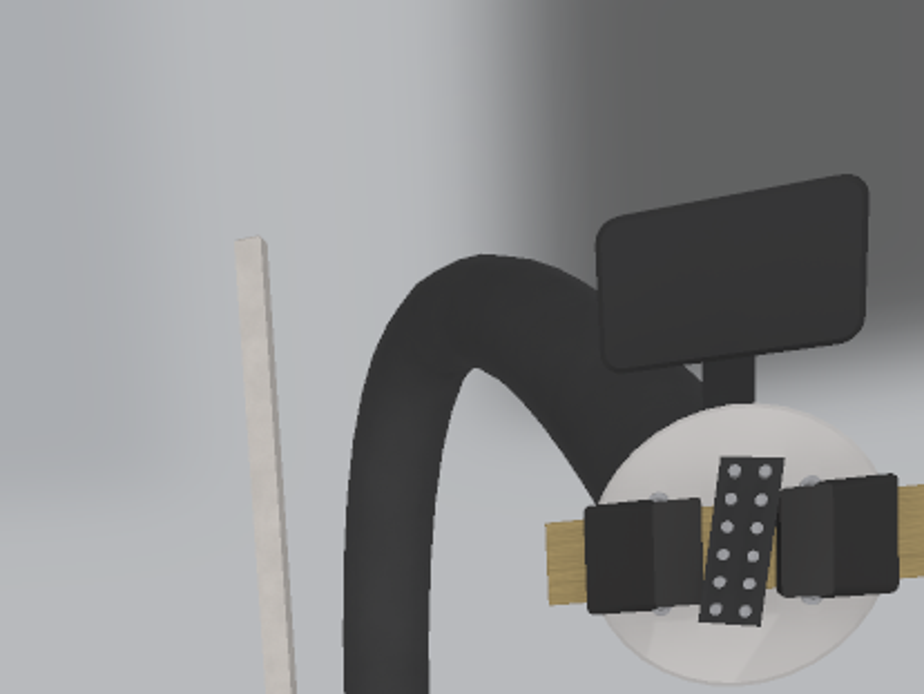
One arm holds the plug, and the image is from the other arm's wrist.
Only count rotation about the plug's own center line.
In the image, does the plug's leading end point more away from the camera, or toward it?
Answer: toward
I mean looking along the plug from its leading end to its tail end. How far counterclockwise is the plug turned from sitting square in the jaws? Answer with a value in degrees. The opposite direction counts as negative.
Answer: -9
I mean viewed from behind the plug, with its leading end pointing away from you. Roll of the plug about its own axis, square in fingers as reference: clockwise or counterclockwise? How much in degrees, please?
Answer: 9 deg counterclockwise
